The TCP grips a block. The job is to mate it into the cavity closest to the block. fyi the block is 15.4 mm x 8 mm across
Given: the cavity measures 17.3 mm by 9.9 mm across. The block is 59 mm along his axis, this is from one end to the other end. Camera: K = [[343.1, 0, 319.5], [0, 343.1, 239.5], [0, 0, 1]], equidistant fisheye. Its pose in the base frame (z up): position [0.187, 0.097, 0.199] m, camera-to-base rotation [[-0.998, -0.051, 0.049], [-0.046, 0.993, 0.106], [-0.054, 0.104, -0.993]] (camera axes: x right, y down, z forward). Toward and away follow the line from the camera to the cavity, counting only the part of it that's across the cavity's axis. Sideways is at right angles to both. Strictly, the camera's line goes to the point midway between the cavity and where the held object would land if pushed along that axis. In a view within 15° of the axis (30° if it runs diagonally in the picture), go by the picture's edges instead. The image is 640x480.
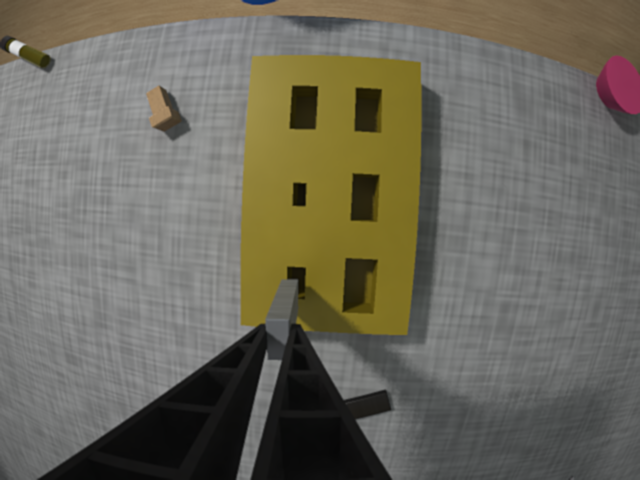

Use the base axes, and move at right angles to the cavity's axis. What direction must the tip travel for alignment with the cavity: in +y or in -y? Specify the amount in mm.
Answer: -y, 3.9 mm
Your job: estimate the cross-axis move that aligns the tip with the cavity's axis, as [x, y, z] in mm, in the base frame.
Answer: [-1.9, -3.9, 0.0]
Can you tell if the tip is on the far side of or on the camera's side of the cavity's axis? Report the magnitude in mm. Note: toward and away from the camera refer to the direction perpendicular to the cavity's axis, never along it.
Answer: far side, 4.3 mm
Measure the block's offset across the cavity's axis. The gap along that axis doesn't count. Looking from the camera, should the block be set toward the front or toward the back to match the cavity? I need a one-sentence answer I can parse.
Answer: It should be set toward the front.
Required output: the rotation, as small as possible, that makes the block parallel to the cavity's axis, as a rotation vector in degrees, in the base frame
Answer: [1, 4, 0]
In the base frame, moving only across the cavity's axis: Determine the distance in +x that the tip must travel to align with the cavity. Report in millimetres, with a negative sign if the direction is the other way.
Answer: -1.9
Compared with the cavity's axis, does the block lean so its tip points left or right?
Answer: left
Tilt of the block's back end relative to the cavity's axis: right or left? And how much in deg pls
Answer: right, 4°
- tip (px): [290, 294]
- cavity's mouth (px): [296, 283]
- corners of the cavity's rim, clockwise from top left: [287, 266], [306, 267], [304, 299], [286, 298]
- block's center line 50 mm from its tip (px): [280, 331]
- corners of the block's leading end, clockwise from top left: [281, 279], [297, 279], [298, 308], [282, 308]
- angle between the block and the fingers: 0°
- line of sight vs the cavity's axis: 15°
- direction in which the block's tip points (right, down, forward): [-0.01, -0.12, 0.99]
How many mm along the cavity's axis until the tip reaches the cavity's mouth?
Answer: Hard to tell from nearly end-on: probably 0 to 13 mm. A side view would help.
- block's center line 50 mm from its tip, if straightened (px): [271, 329]
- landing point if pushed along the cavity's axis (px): [292, 289]
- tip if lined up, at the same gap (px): [293, 286]
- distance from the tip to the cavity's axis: 4.3 mm
